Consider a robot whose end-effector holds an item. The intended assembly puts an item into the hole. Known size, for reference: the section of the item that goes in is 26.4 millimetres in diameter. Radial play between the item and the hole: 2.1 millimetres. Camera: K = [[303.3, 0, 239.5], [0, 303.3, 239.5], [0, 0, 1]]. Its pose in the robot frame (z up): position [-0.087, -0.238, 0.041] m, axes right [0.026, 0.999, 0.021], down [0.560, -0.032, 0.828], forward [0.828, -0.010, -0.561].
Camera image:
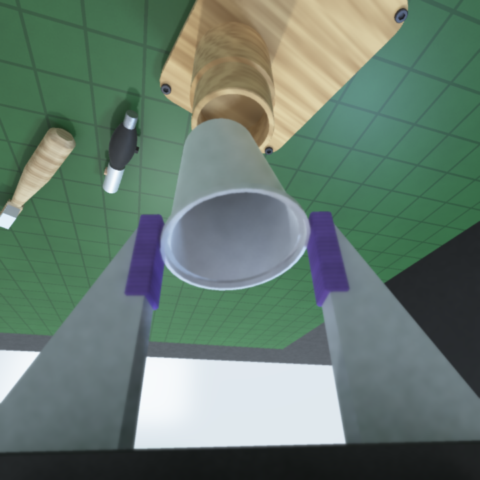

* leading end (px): (219, 153)
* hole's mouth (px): (233, 128)
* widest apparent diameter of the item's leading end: 71 px
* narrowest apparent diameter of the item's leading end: 63 px
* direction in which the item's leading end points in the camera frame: [-0.14, -0.73, 0.67]
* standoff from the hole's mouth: 21.3 mm
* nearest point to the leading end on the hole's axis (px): (233, 162)

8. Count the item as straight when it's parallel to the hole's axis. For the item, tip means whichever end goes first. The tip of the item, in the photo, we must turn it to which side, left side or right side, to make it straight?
right

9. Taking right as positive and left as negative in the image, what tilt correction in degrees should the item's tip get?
7°

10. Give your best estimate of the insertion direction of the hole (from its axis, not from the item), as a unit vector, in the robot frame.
[0.00, 0.00, -1.00]

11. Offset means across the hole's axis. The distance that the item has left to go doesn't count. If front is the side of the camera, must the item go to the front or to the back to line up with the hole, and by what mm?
To the back, 4.6 mm.

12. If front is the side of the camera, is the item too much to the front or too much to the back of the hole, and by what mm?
Too much to the front, 4.6 mm.

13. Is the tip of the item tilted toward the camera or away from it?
away

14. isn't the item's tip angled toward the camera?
no

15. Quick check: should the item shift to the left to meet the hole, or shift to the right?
It should shift to the right.

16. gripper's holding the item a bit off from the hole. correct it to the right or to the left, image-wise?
to the right

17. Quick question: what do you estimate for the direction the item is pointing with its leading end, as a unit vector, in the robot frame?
[0.14, -0.13, -0.98]

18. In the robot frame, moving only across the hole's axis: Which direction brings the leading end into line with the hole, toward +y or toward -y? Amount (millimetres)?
4.9 mm +y
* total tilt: 11 degrees
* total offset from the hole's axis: 7.0 mm
